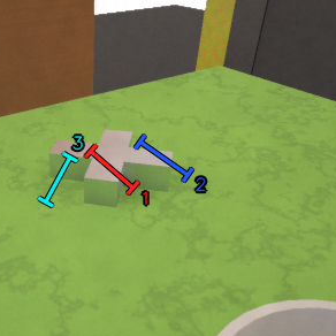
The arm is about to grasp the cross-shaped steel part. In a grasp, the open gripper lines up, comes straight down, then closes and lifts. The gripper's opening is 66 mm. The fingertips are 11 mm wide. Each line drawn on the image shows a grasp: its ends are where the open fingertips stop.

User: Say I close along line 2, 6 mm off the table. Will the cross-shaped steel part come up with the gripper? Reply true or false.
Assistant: false
